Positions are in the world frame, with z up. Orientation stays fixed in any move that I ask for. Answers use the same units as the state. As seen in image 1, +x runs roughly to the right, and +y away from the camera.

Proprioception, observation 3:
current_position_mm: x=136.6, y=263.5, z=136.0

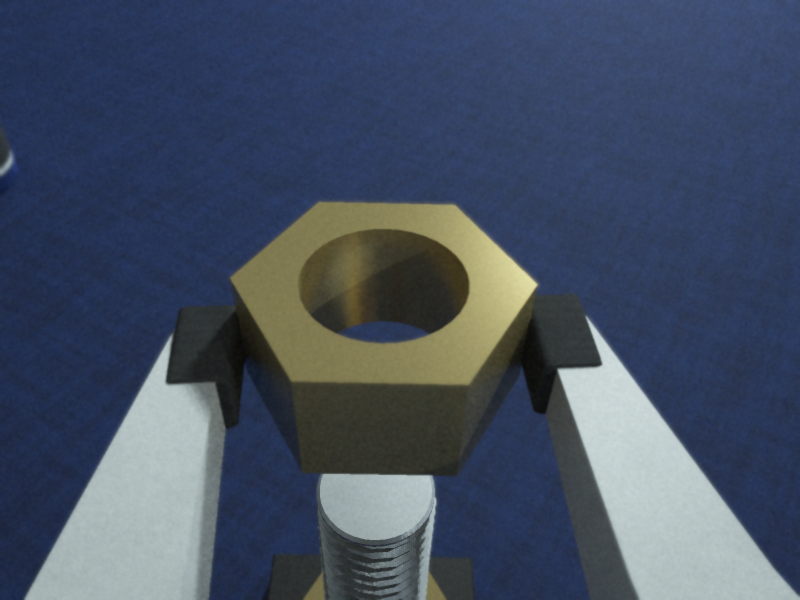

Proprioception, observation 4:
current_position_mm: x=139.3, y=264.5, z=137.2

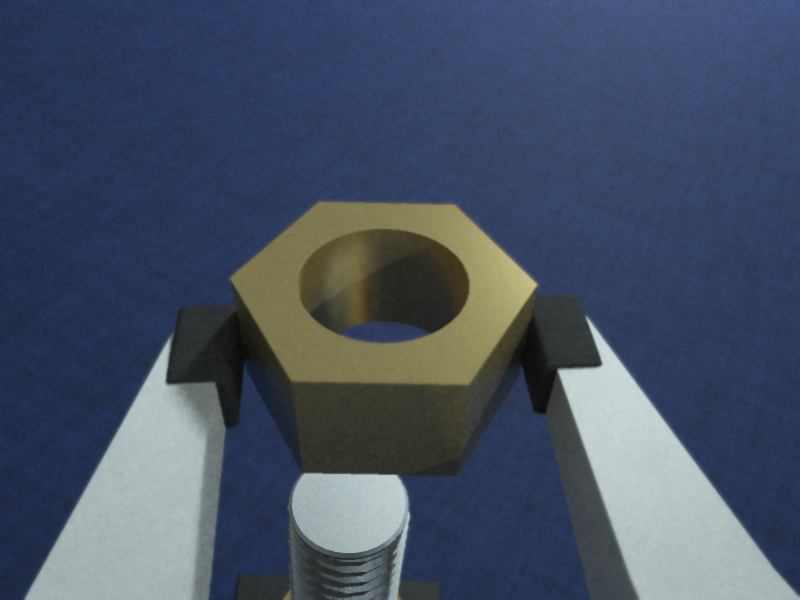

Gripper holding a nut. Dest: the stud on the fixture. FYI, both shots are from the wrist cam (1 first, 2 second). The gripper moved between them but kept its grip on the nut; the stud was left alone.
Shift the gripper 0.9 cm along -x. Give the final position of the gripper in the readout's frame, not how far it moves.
x=130.3, y=264.5, z=137.2

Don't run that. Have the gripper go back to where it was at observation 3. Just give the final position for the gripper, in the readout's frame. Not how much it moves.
x=136.6, y=263.5, z=136.0
